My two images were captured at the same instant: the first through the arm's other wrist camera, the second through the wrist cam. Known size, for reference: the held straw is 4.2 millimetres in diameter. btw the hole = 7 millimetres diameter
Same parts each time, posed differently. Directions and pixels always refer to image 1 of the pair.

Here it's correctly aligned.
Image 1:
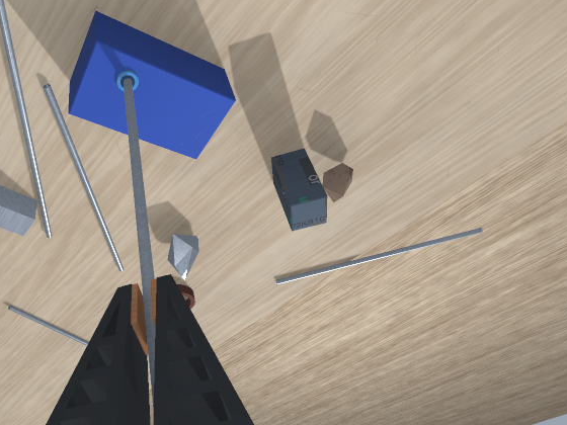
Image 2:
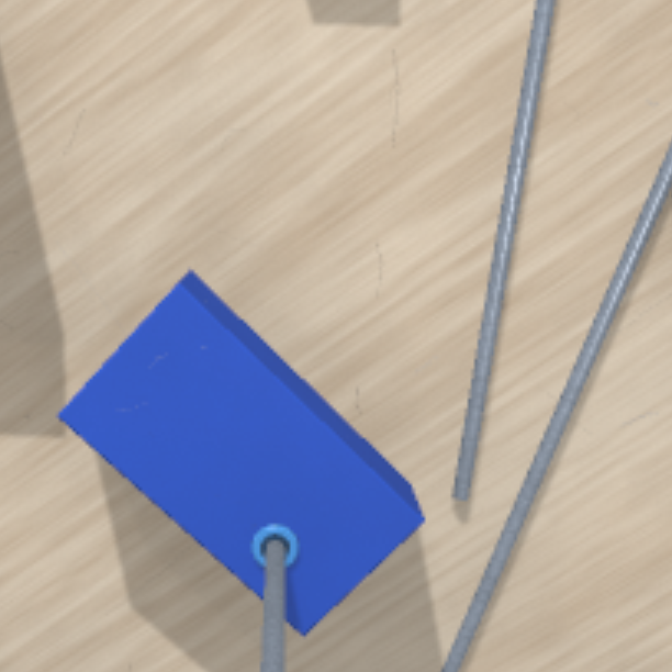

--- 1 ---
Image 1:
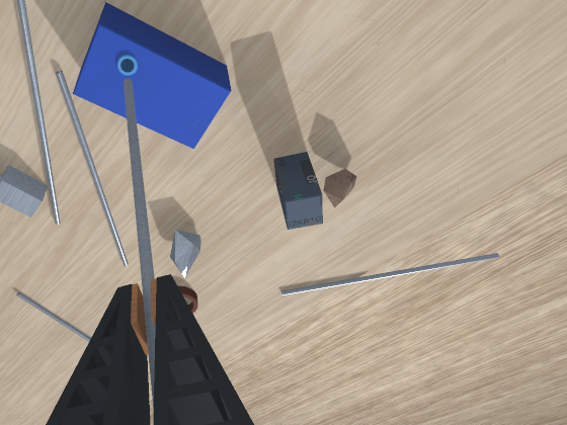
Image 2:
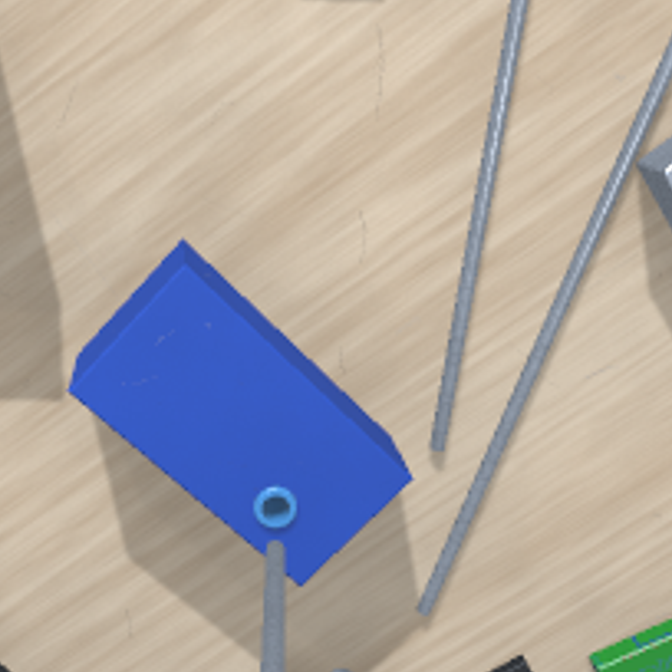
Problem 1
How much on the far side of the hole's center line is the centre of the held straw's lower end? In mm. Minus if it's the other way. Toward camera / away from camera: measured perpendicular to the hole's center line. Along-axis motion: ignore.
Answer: -1.6
